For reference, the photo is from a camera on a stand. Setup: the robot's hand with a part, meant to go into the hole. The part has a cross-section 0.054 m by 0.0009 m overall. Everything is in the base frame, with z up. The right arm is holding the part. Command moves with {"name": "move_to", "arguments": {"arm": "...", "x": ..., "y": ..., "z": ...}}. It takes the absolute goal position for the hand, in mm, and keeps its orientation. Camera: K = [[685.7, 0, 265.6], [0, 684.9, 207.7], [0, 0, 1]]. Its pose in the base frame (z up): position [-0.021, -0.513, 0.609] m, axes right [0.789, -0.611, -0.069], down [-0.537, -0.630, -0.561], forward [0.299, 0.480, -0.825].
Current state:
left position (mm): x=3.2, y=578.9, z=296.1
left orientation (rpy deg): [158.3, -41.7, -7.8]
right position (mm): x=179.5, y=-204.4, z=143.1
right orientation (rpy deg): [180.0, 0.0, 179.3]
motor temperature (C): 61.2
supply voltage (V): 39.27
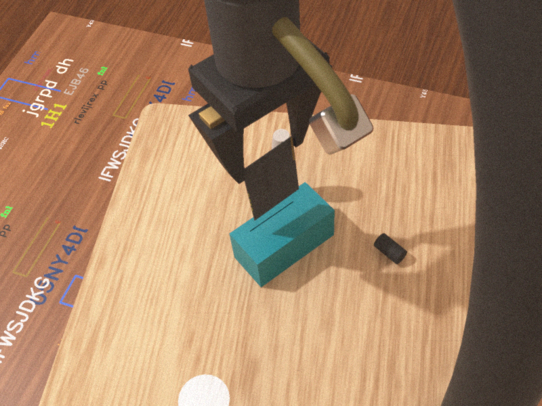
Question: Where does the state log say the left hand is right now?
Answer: x=3.2, y=578.9, z=296.1
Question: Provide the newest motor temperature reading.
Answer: 61.2 C
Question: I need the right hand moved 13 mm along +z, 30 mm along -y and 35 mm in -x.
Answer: {"name": "move_to", "arguments": {"arm": "right", "x": 144.5, "y": -234.4, "z": 156.1}}
